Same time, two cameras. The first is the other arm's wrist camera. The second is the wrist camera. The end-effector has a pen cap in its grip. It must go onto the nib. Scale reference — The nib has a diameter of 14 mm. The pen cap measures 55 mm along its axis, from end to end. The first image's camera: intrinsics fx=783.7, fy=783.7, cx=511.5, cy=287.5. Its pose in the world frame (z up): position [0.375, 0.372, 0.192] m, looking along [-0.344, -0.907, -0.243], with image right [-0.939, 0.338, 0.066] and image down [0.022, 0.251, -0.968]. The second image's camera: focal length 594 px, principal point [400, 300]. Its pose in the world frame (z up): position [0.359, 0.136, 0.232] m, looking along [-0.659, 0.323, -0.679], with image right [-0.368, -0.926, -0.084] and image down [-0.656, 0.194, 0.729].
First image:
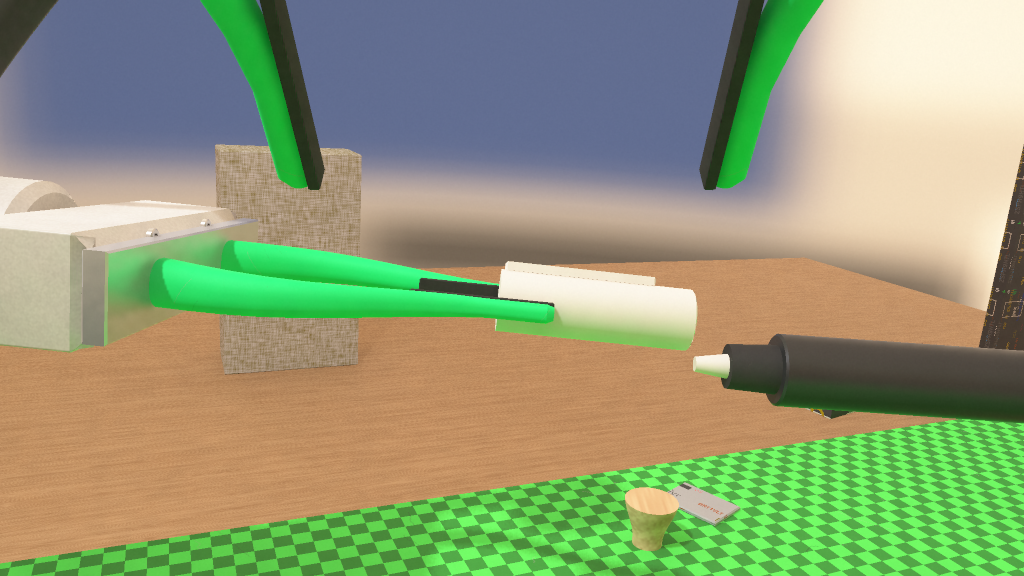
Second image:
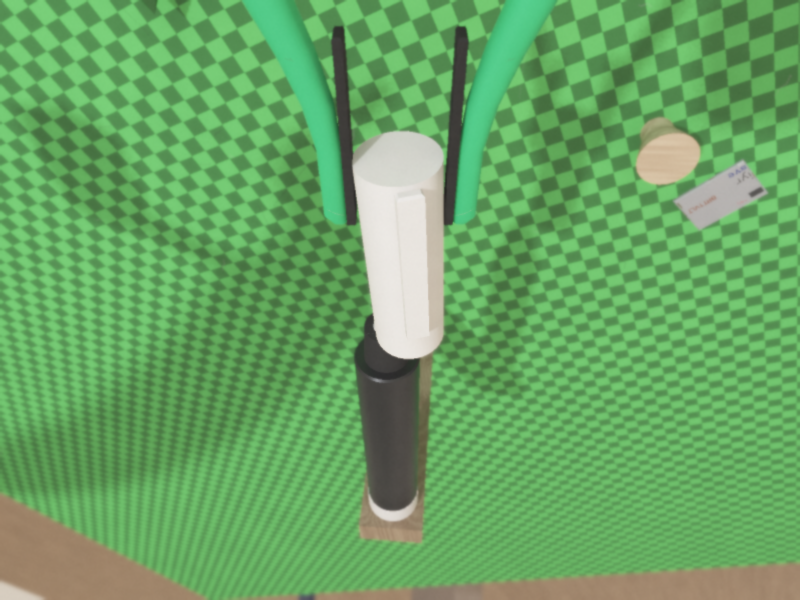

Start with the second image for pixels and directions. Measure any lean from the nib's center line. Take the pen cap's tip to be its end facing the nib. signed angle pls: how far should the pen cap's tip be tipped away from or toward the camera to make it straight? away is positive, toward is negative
-3°

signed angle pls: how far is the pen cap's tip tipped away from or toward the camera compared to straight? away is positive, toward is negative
+3°

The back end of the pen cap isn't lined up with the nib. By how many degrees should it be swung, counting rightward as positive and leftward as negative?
+3°

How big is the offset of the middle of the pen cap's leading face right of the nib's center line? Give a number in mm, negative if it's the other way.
6.7

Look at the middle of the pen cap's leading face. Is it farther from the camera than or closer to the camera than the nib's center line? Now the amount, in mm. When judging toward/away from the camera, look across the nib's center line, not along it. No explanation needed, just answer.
Closer, 11.3 mm

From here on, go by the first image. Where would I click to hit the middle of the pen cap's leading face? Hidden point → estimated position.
[688, 320]

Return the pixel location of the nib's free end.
[694, 364]

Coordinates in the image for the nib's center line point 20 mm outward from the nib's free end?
[623, 359]

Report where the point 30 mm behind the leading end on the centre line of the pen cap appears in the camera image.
[585, 309]

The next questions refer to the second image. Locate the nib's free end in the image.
[384, 304]

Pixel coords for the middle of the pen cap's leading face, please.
[409, 331]

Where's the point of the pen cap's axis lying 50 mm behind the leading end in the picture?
[399, 179]

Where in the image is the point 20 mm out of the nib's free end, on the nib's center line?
[382, 251]

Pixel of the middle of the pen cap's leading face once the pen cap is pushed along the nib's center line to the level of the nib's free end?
[409, 335]

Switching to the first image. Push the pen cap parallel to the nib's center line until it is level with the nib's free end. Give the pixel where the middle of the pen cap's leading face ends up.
[693, 320]

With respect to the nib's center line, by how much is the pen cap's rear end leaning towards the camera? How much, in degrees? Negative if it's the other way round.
3

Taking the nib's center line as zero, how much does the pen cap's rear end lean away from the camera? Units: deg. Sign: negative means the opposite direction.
-3
